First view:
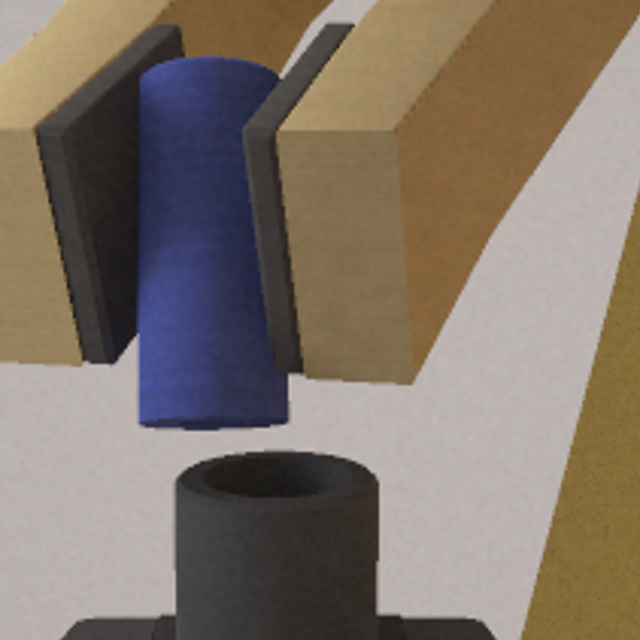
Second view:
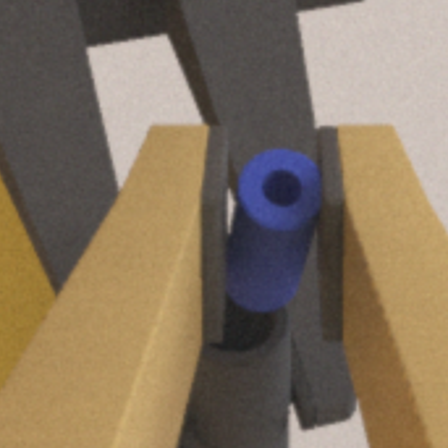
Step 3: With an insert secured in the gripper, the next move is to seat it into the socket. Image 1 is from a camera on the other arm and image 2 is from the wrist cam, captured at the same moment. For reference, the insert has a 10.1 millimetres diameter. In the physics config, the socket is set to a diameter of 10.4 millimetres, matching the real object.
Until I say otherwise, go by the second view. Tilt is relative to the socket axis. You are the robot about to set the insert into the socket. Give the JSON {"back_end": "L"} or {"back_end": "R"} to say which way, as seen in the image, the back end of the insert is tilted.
{"back_end": "R"}
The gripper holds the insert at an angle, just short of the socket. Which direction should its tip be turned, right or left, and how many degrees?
Right, 6 degrees
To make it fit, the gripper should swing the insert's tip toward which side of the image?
Right
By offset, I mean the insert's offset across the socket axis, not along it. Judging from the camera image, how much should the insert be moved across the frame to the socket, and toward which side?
3.3 mm toward the left
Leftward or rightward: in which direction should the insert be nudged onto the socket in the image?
Leftward
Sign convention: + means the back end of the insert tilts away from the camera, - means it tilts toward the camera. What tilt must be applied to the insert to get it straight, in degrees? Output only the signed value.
+18
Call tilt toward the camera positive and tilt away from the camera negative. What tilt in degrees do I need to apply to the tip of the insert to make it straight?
+18°
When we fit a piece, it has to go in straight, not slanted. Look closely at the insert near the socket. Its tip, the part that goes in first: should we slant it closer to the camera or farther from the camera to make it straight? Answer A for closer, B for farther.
A
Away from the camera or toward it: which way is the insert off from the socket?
away
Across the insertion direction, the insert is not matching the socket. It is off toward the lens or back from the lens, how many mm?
Back from the lens, 3.5 mm.
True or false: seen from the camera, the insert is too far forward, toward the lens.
False
